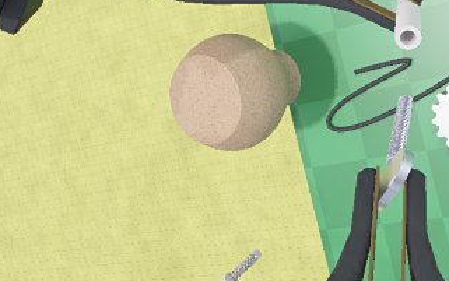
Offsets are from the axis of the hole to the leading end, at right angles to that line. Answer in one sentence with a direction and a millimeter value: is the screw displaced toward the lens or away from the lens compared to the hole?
It is displaced 6.4 mm away from the lens.
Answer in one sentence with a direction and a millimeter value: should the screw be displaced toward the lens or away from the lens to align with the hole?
It should be displaced 6.4 mm toward the lens.
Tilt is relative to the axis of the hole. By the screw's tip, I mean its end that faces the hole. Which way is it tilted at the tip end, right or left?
right
